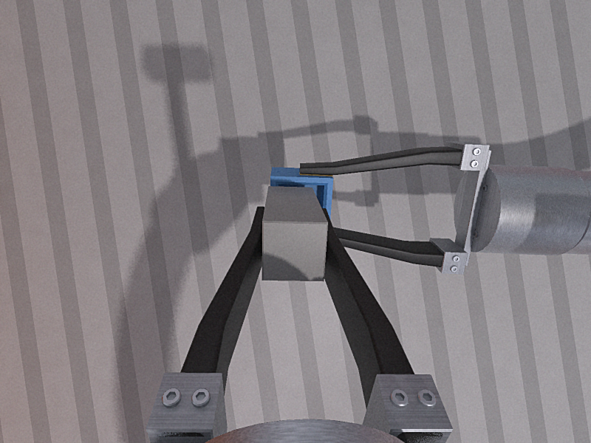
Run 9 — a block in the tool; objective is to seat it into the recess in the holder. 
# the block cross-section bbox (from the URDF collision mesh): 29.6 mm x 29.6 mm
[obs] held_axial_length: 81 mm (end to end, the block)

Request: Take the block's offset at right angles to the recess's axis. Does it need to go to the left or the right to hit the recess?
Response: right
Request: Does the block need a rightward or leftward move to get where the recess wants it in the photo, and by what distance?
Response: Rightward, 7.6 mm
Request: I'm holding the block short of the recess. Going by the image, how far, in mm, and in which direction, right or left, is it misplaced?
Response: 7.6 mm, left
